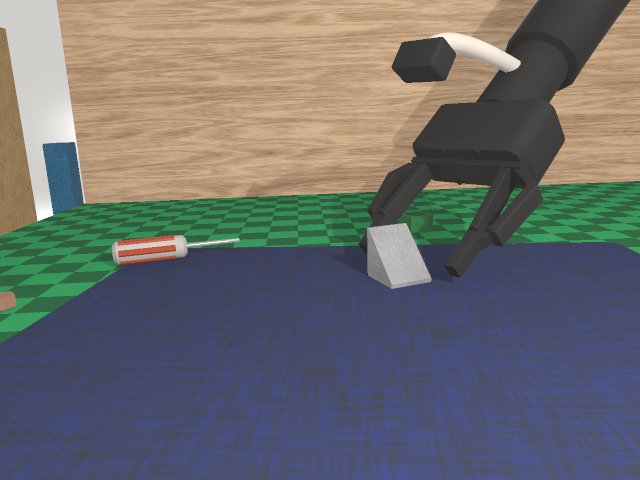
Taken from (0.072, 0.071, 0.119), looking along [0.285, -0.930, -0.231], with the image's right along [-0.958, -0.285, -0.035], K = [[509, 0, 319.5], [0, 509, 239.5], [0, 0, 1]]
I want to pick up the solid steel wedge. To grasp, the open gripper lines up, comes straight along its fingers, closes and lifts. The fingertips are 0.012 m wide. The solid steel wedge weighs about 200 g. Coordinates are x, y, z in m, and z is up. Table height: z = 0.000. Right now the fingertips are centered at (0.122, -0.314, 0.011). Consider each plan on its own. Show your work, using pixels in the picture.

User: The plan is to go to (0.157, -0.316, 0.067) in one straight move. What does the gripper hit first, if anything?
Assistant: Path of the gripper's tip: (404, 259) to (359, 187)
Height above the table: 0.011 m to 0.067 m
Nothing is in the way.
Answer: Nothing

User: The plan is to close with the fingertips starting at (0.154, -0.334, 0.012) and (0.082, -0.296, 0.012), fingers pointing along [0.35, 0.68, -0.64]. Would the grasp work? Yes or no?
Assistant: Open fingertips: (368, 250) and (457, 266)
Their height above the table: 0.012 m
Way in: clear.
The fingers overlap it by 0.010 m from their tips.
They meet a corner or a slope.
That's too steep for friction to hold.
Answer: No

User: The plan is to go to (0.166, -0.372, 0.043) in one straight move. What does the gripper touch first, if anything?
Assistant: Path of the gripper's tip: (404, 259) to (364, 204)
Height above the table: 0.011 m to 0.043 m
Nothing is in the way.
Answer: Nothing
